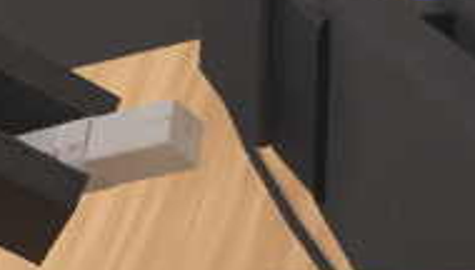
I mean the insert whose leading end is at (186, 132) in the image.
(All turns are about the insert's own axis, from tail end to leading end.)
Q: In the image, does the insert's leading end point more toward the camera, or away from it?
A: toward

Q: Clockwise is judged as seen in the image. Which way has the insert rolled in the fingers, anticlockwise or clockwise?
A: anticlockwise

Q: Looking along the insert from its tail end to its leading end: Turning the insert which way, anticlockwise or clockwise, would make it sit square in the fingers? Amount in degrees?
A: 14° anticlockwise
